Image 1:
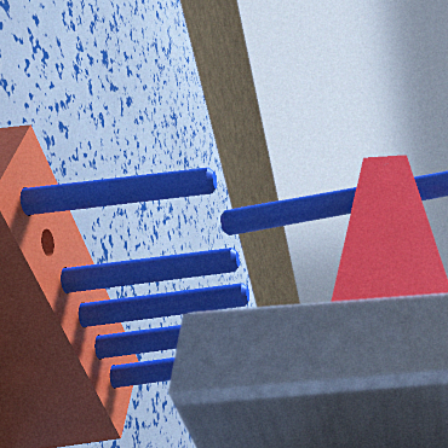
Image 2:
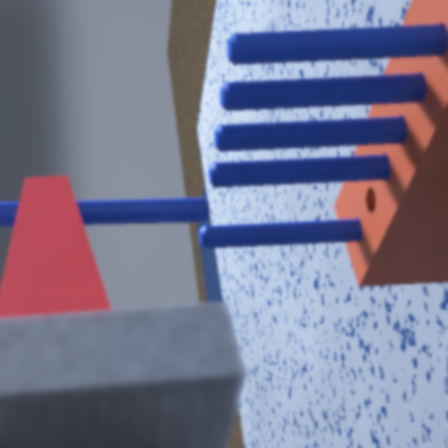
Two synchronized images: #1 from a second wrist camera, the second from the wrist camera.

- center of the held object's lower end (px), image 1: (222, 223)
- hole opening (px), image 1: (47, 242)
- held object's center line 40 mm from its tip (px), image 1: (437, 185)
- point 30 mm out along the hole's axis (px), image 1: (217, 222)
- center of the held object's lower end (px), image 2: (209, 209)
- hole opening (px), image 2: (370, 200)
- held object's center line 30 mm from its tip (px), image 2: (51, 213)
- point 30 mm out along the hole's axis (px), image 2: (213, 207)
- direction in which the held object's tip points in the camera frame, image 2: [1.00, -0.02, -0.05]
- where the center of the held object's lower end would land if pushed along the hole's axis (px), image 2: (371, 202)
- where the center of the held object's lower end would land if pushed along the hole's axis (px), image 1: (47, 244)

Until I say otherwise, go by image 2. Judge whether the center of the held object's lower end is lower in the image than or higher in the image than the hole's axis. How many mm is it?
0 mm

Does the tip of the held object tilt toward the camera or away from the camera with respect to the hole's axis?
toward

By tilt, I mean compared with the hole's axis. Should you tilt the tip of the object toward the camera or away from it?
away

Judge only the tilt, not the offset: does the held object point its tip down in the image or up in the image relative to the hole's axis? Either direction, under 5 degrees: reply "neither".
neither

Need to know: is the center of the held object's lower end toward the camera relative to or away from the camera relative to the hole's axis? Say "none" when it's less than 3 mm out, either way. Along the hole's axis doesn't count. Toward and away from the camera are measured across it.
none

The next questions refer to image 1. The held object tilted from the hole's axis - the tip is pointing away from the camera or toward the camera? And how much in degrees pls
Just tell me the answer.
toward, 1.3 degrees

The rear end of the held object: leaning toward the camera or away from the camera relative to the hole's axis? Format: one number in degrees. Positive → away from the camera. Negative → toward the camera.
1.3
